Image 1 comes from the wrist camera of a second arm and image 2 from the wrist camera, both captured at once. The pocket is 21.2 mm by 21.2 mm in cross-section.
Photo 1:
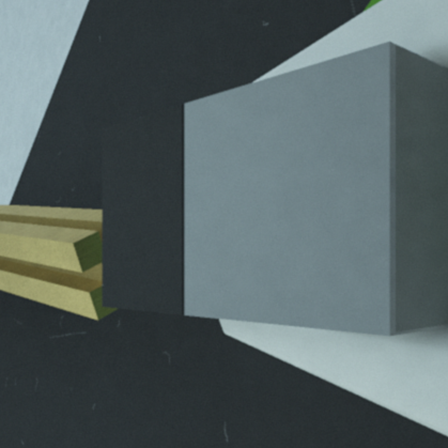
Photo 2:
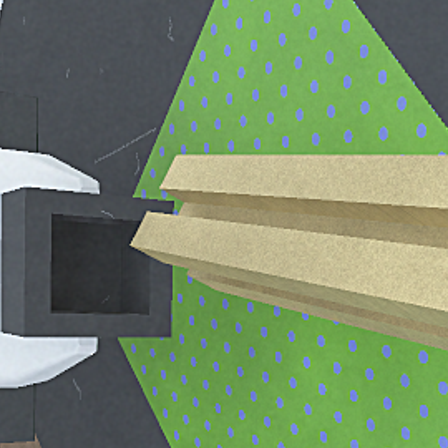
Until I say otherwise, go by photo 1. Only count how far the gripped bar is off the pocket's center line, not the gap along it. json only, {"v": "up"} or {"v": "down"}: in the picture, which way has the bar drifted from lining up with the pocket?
{"v": "down"}

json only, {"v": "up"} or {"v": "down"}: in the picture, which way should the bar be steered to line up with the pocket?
{"v": "up"}

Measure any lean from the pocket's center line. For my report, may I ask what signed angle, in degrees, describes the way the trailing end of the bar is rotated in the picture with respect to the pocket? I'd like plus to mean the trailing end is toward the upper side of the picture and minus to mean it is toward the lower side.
+6°

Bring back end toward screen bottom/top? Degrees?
Toward screen bottom, 6°

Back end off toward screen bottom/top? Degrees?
Toward screen top, 6°

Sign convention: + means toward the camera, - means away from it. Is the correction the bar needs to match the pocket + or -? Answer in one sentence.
The correction is +.

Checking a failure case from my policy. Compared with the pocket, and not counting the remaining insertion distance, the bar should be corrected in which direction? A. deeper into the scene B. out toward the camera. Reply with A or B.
B
